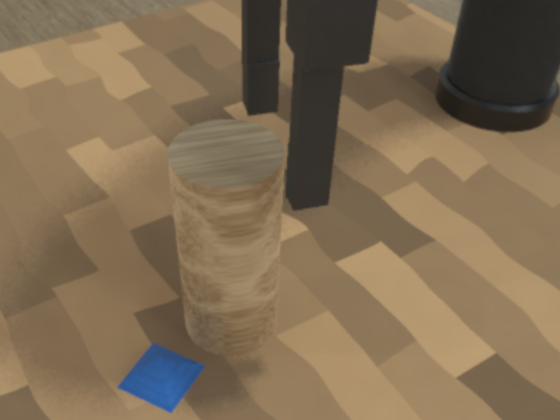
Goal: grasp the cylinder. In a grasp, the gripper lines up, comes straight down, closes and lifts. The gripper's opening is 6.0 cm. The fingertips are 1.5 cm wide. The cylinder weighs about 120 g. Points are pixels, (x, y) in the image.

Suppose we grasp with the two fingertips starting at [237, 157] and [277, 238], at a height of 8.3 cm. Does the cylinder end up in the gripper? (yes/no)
yes
